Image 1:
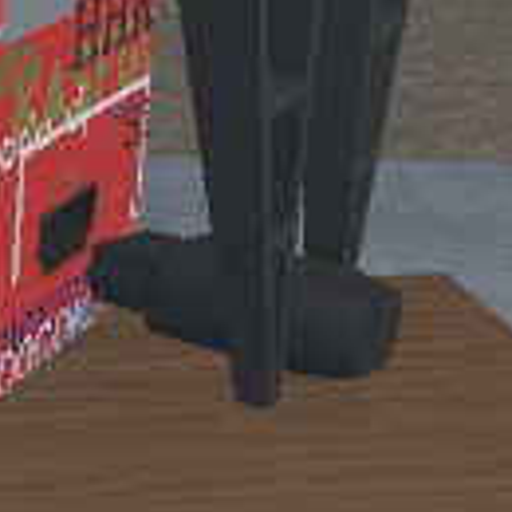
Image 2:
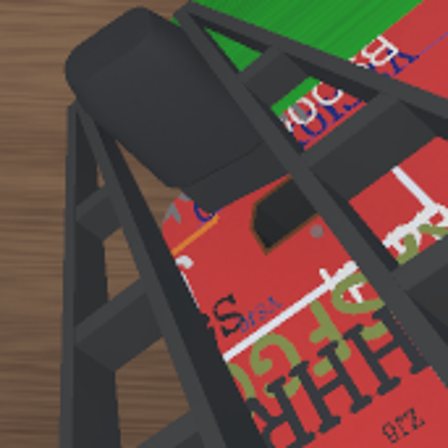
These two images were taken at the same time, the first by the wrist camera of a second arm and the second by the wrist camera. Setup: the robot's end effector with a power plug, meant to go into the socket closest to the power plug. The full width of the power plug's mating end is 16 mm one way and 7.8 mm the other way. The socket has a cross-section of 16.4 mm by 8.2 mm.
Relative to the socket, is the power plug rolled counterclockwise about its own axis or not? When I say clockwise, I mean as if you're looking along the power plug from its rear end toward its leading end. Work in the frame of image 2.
no
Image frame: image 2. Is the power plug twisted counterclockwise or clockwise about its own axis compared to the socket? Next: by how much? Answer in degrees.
clockwise, 10.5 degrees
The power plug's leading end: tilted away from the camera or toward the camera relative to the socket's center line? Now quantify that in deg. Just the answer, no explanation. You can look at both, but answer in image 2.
0.0 degrees
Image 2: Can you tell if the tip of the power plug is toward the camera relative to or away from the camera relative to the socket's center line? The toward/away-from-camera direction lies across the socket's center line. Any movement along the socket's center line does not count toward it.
away
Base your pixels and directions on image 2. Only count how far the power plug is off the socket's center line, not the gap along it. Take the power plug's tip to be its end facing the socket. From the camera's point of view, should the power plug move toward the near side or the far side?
Toward the near side.
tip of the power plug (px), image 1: (114, 264)
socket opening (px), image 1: (67, 230)
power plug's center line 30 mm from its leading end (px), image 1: (338, 324)
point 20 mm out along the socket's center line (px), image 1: (214, 265)
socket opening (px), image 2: (295, 201)
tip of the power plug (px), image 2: (244, 176)
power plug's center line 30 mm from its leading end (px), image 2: (126, 64)
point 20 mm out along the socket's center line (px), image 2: (213, 129)
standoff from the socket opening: 5.5 mm
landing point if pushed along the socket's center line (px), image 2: (266, 195)
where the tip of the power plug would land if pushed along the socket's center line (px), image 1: (76, 255)
